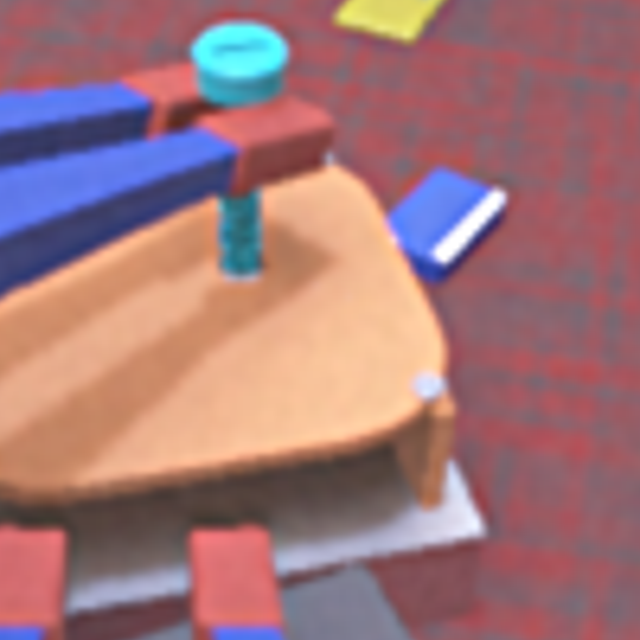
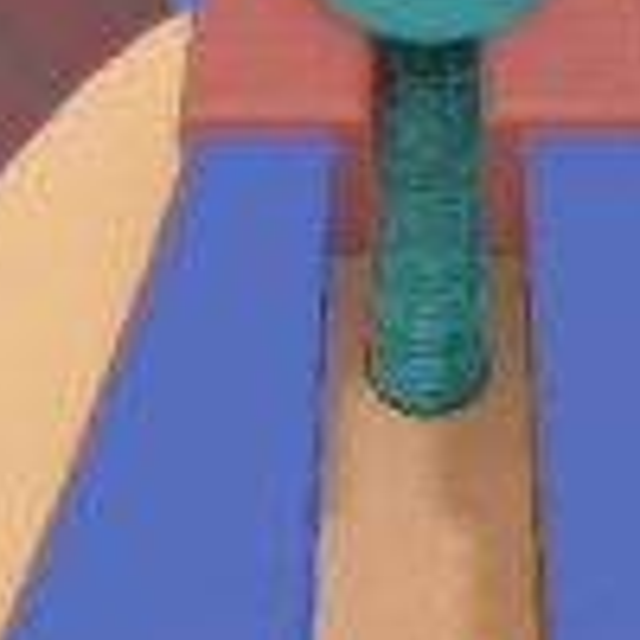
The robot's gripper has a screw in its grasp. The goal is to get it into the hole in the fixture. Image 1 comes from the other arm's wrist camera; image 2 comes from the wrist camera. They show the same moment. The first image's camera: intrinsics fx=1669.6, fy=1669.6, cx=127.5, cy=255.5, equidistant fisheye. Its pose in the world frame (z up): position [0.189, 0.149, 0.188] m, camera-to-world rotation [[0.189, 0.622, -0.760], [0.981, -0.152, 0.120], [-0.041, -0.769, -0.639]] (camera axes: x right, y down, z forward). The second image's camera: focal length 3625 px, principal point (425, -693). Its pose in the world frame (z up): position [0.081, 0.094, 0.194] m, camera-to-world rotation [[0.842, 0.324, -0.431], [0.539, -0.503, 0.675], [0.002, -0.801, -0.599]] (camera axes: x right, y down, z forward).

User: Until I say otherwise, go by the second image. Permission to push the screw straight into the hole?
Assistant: Yes. It's lined up and straight, so guide it straight in.
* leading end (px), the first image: (240, 264)
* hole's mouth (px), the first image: (240, 266)
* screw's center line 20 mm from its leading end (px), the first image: (240, 147)
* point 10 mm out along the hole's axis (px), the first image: (240, 209)
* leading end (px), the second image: (425, 360)
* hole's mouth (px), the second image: (428, 364)
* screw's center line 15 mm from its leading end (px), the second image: (426, 167)
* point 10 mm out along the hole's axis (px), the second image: (428, 237)
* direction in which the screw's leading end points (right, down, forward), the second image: [0.00, 0.80, 0.60]
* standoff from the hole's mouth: 0 mm
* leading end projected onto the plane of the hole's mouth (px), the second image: (425, 362)
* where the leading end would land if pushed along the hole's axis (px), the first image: (240, 265)
